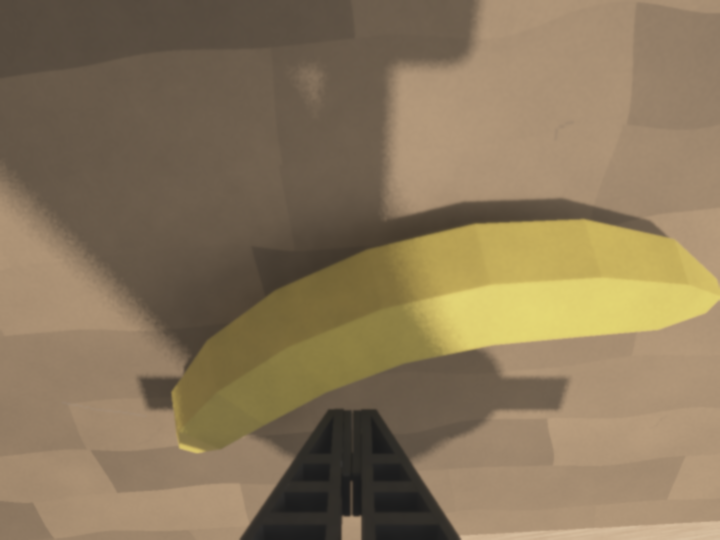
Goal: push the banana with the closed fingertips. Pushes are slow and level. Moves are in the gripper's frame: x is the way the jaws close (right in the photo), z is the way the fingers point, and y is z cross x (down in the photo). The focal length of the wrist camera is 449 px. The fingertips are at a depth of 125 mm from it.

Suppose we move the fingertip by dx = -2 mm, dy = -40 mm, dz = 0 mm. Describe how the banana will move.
It slides, and turns clockwise by about 25° (seen from above).

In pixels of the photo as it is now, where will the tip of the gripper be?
[344, 310]

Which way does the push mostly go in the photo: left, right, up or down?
up

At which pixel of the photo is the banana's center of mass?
[398, 324]

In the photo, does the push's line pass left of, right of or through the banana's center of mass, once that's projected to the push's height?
Left of it
